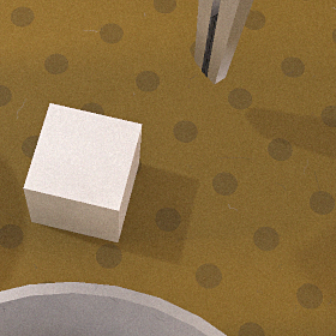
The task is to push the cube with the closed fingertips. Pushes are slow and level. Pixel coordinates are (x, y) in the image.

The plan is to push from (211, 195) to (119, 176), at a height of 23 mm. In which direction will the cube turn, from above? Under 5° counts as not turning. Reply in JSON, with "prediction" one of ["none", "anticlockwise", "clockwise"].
{"prediction": "none"}
